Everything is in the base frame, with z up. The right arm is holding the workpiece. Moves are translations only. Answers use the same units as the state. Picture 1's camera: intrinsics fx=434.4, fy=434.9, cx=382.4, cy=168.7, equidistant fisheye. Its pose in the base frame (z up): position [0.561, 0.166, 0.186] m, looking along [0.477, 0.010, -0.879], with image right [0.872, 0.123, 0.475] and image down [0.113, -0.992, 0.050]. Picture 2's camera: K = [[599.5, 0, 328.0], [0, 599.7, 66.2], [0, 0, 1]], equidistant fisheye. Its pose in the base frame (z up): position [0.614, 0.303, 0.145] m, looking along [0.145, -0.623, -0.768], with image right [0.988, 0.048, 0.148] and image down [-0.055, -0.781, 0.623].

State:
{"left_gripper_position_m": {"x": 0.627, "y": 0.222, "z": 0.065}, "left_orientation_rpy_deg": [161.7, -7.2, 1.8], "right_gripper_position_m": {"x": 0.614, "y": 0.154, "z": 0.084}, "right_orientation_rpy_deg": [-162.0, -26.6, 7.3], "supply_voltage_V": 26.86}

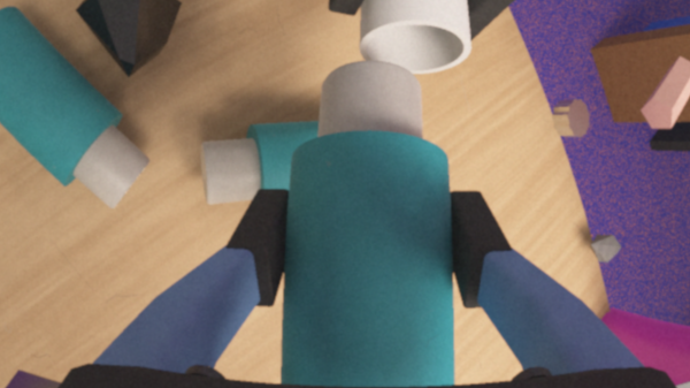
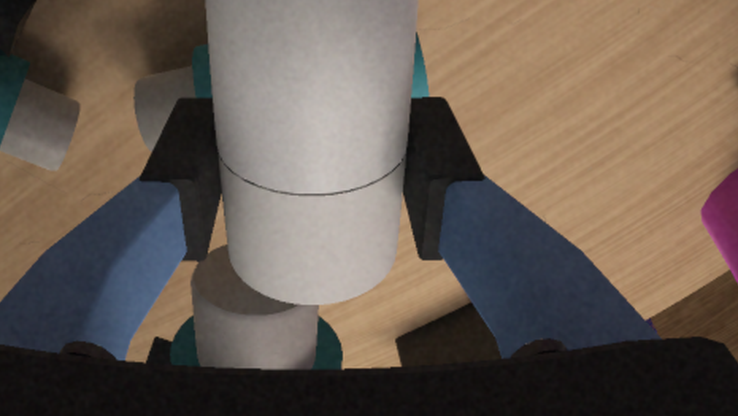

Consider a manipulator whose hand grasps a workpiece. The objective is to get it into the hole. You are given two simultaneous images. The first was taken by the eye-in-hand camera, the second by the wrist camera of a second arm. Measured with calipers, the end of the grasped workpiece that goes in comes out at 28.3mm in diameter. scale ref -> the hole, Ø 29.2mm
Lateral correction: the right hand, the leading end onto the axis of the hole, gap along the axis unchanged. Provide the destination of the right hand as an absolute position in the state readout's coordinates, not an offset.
{"x": 0.626, "y": 0.155, "z": 0.089}

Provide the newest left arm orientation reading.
[161.7, -7.2, 1.8]
